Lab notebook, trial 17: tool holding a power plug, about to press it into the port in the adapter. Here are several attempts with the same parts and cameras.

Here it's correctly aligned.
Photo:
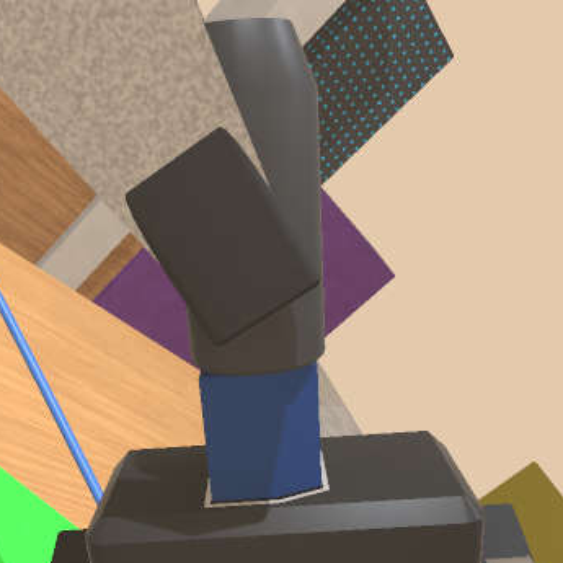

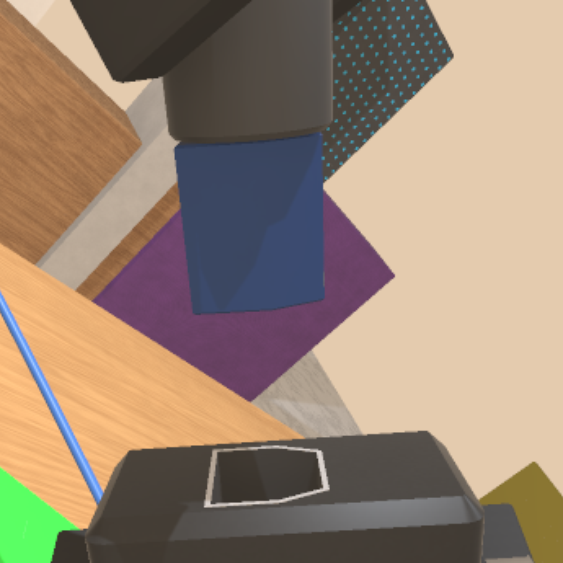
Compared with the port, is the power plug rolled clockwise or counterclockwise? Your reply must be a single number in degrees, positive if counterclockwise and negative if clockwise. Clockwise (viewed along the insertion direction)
-2

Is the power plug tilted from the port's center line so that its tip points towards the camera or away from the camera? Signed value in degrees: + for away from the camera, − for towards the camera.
6

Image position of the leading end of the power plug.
(260, 288)

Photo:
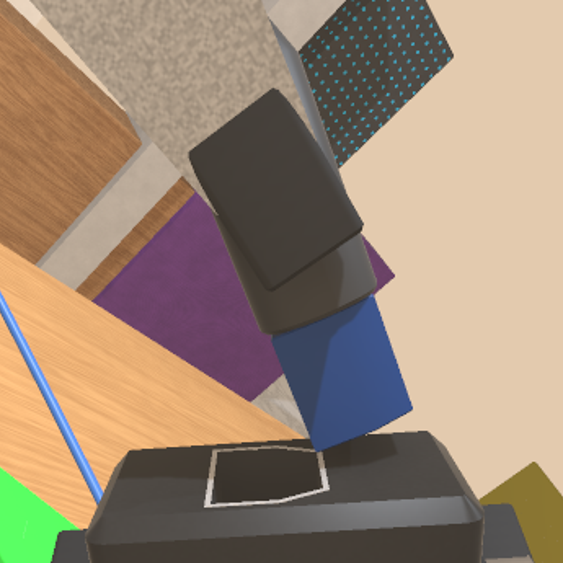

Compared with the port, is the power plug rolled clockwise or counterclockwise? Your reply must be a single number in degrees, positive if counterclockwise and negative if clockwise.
0

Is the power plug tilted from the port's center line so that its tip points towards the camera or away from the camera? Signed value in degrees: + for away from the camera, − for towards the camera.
-4

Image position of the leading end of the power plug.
(359, 418)

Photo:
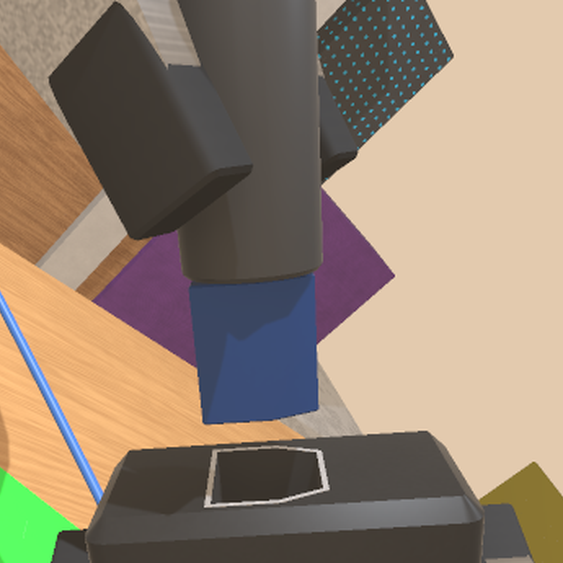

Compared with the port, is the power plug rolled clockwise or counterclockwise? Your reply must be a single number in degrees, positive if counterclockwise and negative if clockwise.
0

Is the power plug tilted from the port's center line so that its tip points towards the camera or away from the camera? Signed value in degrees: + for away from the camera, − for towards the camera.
0

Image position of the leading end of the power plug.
(261, 399)

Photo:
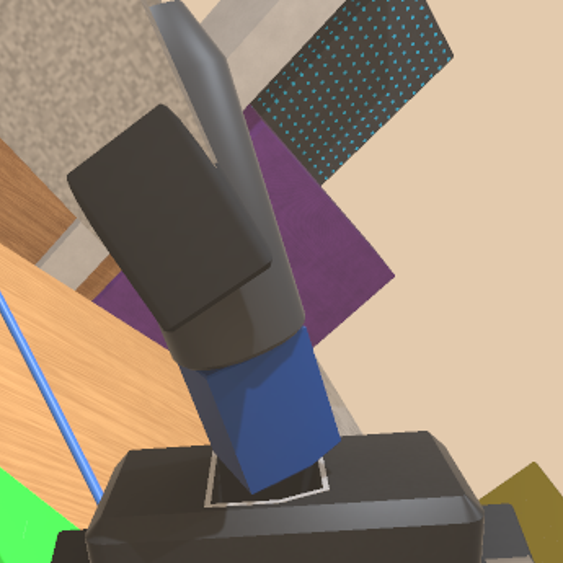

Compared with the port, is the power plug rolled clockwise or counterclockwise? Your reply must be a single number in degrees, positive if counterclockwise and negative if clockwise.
20

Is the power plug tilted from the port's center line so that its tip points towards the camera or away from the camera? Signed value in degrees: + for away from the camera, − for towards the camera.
3

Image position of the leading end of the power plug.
(278, 451)
